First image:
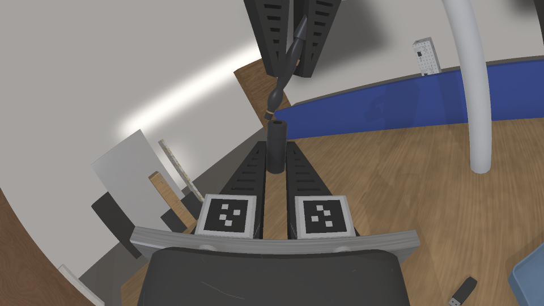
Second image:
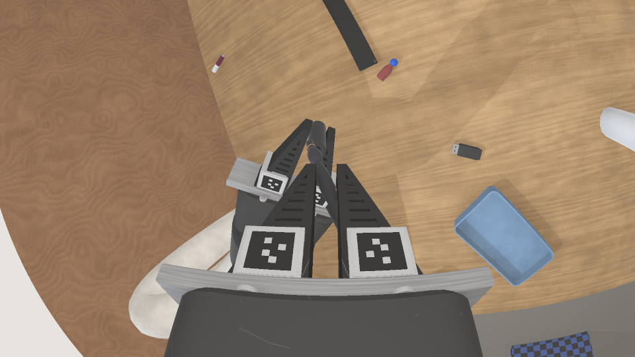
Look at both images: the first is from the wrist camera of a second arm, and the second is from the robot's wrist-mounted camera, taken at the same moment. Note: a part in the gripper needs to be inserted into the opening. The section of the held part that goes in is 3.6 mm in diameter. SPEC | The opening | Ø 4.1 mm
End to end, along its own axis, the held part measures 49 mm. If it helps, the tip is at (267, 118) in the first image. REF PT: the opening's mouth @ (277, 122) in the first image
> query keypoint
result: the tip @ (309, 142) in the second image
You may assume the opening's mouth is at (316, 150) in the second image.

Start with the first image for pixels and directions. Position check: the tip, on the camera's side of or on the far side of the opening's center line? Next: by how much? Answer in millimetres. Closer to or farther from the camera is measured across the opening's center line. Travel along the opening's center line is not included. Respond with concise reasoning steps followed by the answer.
The first image: tip at (267, 118), opening at (277, 122)
The second image: tip at (309, 142), opening at (316, 150)
Let g be the gap along the axis, d the offset away from the first image's camera, and s the offset to the right in the first image
s ≈ -4.4 mm
In the first image it looks 1.7 mm out along the axis: 0.95 g + 0.32 d + 0.01 s = 1.7
In the second image it looks -3.2 mm out along the axis: 0.53 g - 0.81 d + 0.24 s = -3.2
Solving: g = 0.8 mm, d = 3.2 mm
So: 3.2 mm to the far side
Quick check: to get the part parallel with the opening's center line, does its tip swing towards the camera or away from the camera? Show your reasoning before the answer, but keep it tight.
If it were straight, the part would be seen about 72° from end-on
It's seen about 70° from end-on
Its back end leans 72 - 70 = 2° towards the camera, so its tip points away from the camera
So: Towards
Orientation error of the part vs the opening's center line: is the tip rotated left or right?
Left
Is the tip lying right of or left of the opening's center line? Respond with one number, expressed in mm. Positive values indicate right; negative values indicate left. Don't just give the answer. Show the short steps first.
Tip at (267, 118), opening at (277, 122)
Gap along the axis ≈ 0.7 mm
Pushed straight in, it lands at (267, 119)
Its miss has a component of 10.1 px left
Scale that way ≈ 2.3 px/mm
Offset = 10.1 / 2.3 = 4.4 mm
So: -4.4
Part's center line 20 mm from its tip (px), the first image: (284, 76)
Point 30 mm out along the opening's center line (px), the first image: (280, 51)
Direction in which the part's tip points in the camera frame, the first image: [-0.35, 0.81, 0.46]
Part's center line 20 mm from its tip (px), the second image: (321, 172)
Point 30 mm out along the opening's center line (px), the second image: (313, 192)
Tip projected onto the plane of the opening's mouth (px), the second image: (309, 141)
